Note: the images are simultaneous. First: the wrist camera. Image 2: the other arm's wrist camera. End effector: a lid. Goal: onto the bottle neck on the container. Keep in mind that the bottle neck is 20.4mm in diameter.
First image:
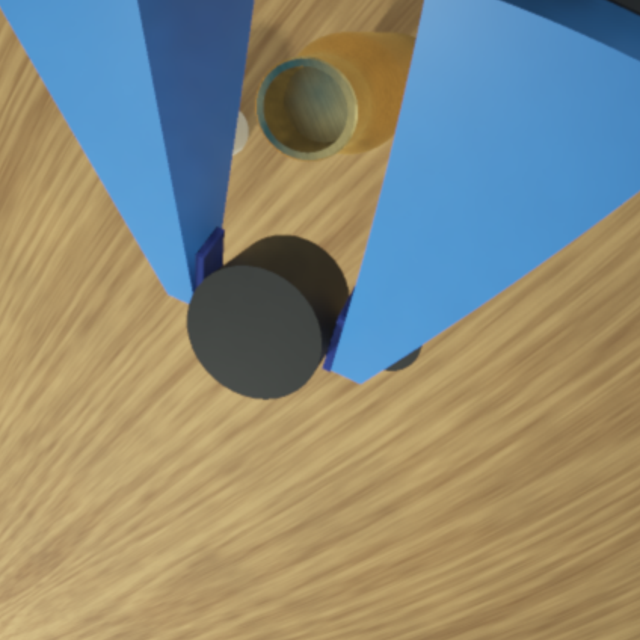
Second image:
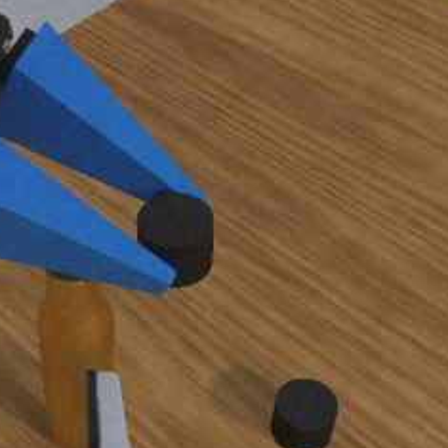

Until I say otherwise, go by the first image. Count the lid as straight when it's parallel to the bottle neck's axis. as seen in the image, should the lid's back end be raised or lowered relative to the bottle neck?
it should be lowered.
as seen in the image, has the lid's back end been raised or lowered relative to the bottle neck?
it's been raised.
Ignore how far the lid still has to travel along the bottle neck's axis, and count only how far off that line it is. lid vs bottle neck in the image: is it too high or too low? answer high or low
low
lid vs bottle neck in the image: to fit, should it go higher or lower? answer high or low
high
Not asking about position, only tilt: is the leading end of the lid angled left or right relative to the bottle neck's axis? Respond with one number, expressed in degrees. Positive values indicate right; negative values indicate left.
0
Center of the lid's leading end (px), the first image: (289, 295)
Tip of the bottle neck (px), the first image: (304, 109)
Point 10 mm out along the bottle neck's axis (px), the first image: (287, 116)
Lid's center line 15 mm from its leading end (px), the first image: (261, 324)
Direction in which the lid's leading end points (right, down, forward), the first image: [0.45, -0.37, 0.81]
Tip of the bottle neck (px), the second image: (72, 262)
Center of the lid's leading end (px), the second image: (175, 260)
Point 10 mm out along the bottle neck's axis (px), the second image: (71, 243)
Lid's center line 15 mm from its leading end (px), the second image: (175, 230)
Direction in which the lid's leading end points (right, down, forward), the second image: [0.10, 0.67, 0.74]
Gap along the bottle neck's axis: 6 mm
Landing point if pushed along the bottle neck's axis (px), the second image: (175, 270)
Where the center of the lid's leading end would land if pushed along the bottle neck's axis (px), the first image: (298, 284)
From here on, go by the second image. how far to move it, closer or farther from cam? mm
farther, 4 mm
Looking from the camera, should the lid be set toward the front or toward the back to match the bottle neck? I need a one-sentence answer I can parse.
It should be set toward the back.
